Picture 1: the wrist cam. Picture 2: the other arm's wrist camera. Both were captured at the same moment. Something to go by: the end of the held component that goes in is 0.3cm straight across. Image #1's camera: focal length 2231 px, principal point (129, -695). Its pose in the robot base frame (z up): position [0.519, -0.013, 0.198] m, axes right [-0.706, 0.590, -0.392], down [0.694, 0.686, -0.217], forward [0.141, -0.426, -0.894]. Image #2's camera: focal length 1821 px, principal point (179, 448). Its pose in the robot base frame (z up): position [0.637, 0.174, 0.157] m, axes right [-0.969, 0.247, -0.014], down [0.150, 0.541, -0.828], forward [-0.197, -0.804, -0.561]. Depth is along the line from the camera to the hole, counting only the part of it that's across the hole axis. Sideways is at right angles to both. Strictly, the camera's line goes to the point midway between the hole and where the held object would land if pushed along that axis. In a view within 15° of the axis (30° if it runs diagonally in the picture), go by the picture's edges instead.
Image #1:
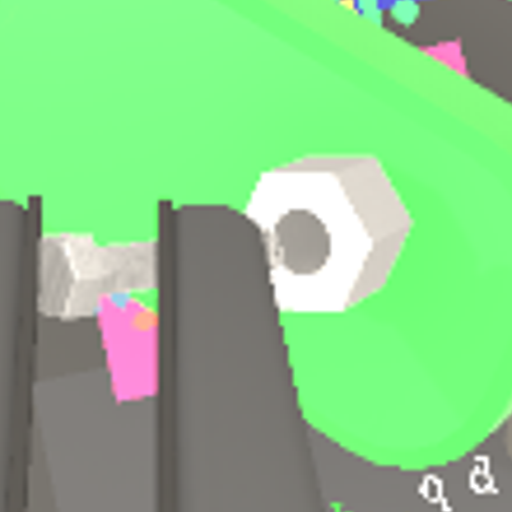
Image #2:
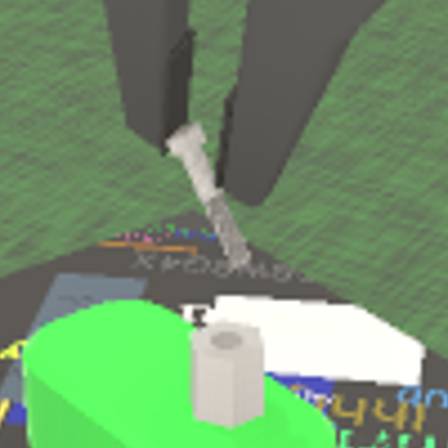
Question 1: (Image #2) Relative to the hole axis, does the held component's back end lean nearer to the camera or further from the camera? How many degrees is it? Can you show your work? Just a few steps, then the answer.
If it were straight, the held component would be seen about 62° from end-on
It's seen about 76° from end-on
Its back end leans 76 - 62 = 14° further from the camera, so its tip points nearer to the camera
Final answer: further, 14 degrees
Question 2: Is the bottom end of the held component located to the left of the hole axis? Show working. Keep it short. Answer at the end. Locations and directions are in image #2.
Tip at (241, 262), hole at (226, 340)
Gap along the axis ≈ 11.6 mm
Pushed straight in, it lands at (241, 338)
Its miss has a component of 14.0 px to the right
Scale that way ≈ 7.46 px/mm
Offset = 14.0 / 7.46 = 1.9 mm
Final answer: no
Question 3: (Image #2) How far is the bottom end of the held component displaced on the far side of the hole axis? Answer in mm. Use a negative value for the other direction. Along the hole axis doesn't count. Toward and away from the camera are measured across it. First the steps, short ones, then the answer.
Image #2: tip at (241, 262), hole at (226, 340)
Image #1: tip at (267, 250), hole at (301, 242)
Let g be the gap along the axis, d the offset away from image #2's camera, and s the offset to the right in image #2
s ≈ 1.9 mm
In image #2 it looks 10.2 mm out along the axis: 0.86 g + 0.51 d = 10.2
In image #1 it looks -0.5 mm across the axis (down is positive): -1.0 d + 0.04 s = -0.5
Solving: g = 11.5 mm, d = 0.6 mm
Final answer: 0.6
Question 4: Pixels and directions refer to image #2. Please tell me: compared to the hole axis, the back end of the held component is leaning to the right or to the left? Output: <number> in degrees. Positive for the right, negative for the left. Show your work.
Tip at (241, 262)
10 mm back along its center line: (210, 193)
If it were straight, that would be at (241, 192)
The difference has a component of 31.8 px to the left
At about 7.8 px/mm, that's 31.8 / 7.8 = 4.1 mm
Its back end leans asin(4.1 / 10) = 24° that way, so its tip points to the right
Final answer: -24
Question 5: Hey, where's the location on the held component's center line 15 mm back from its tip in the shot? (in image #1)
(98, 271)
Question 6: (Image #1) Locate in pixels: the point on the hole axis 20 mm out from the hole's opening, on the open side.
(202, 290)
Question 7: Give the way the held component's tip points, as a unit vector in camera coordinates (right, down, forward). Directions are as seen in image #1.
[0.77, 0.17, 0.62]
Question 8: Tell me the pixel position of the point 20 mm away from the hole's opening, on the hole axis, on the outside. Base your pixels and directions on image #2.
(227, 205)
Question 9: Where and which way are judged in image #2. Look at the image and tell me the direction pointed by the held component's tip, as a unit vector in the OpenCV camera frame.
[0.41, 0.85, 0.32]
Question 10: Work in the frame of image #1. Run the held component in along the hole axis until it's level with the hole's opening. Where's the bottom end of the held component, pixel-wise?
(320, 224)
